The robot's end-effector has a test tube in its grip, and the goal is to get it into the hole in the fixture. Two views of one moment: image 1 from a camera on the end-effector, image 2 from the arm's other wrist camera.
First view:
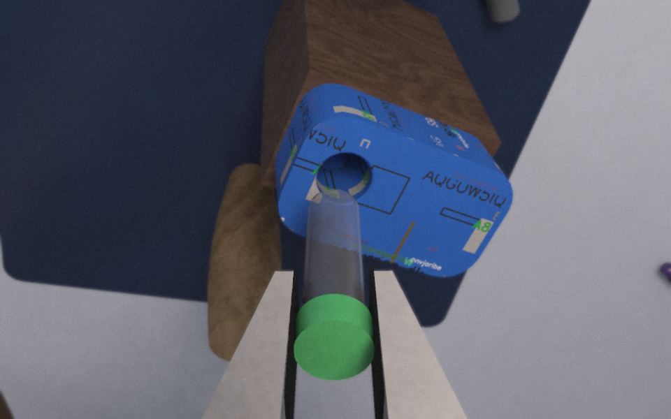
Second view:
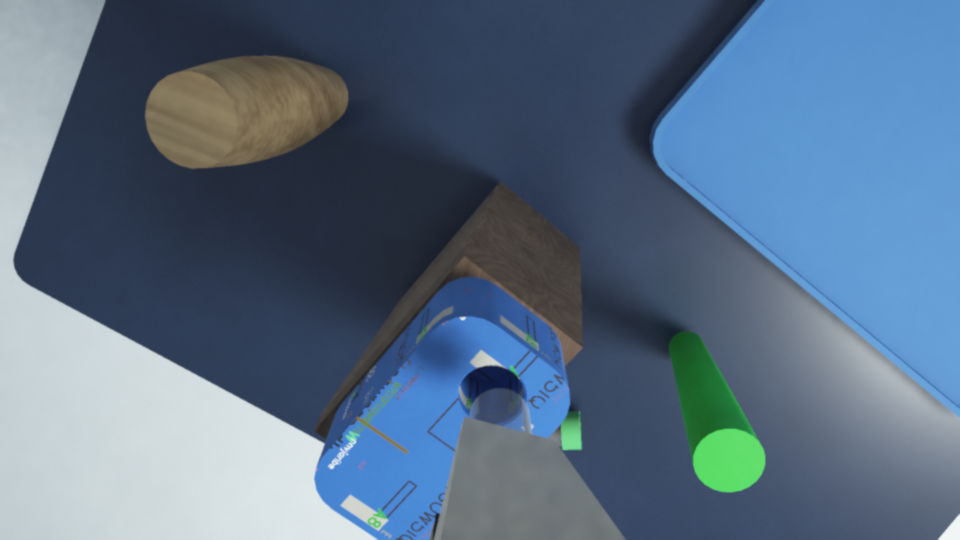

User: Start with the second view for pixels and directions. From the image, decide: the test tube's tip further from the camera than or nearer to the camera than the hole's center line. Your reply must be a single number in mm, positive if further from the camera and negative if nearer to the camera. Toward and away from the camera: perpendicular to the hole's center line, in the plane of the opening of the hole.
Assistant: -4
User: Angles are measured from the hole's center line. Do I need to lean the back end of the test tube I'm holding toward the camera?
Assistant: No.
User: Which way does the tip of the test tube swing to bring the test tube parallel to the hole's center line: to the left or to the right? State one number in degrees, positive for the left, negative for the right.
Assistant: 0
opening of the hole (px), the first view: (344, 179)
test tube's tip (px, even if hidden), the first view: (333, 208)
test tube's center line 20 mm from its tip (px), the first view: (333, 256)
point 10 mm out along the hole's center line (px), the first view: (349, 197)
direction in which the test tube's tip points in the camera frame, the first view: [0.00, -0.53, 0.85]
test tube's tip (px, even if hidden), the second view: (499, 414)
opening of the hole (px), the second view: (491, 396)
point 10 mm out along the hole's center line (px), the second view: (491, 418)
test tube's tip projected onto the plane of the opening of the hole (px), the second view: (499, 378)
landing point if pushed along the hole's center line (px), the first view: (326, 178)
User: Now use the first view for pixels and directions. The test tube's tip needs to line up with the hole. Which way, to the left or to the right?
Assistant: right
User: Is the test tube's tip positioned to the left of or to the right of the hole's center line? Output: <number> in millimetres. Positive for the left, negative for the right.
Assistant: 5
